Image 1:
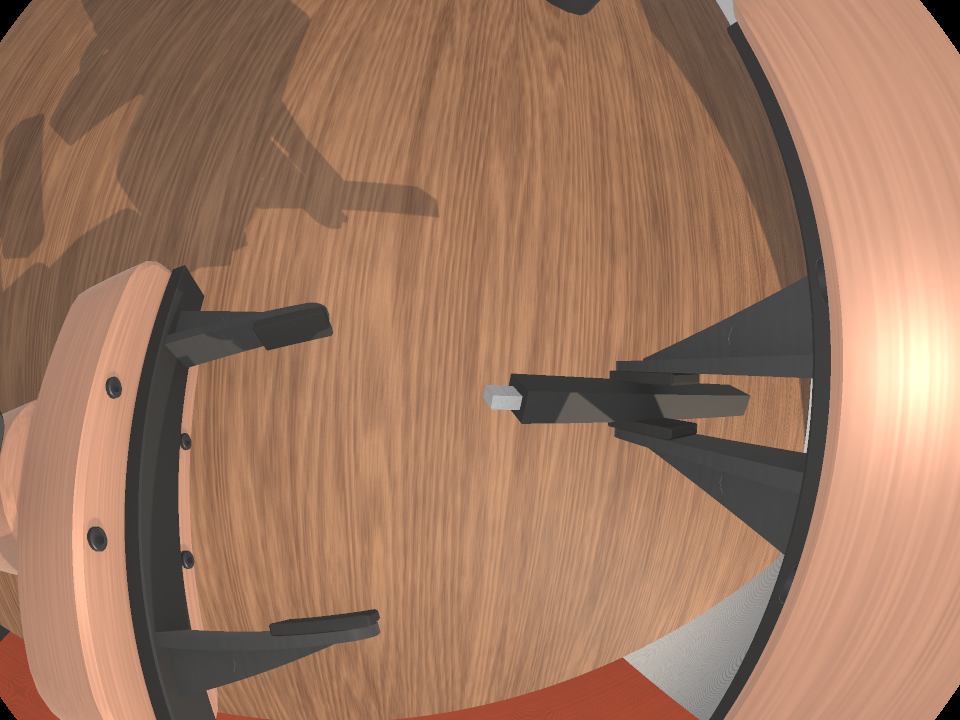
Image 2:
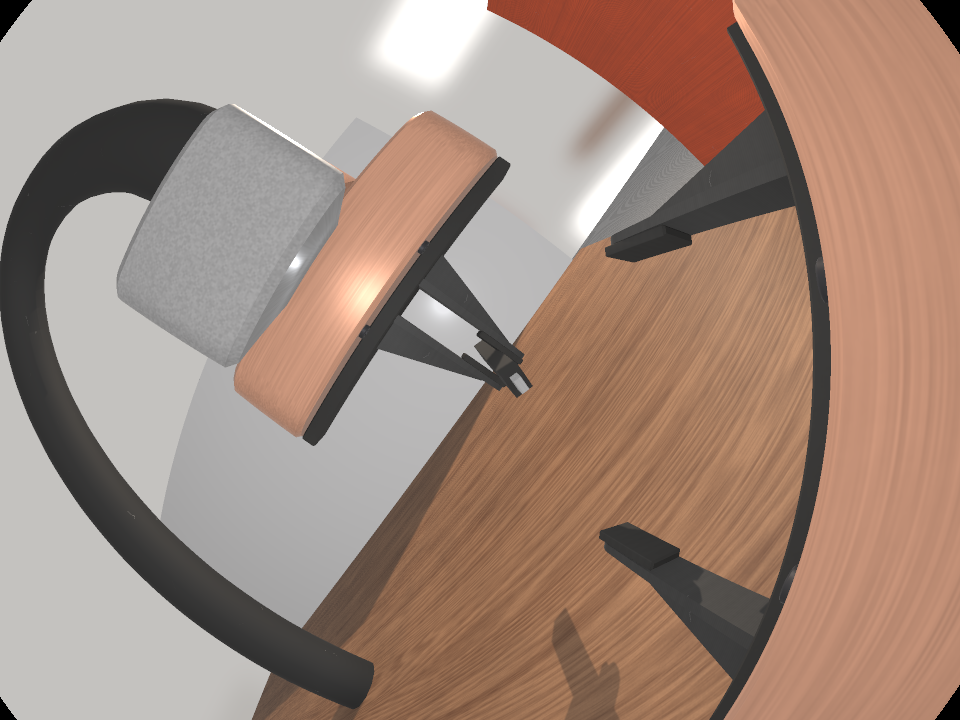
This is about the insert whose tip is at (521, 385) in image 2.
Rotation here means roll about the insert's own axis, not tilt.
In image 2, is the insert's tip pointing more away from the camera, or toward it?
Toward
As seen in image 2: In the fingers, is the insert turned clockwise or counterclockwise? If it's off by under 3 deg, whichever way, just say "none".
Clockwise
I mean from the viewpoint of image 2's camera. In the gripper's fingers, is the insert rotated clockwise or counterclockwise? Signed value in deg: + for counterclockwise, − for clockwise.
-19
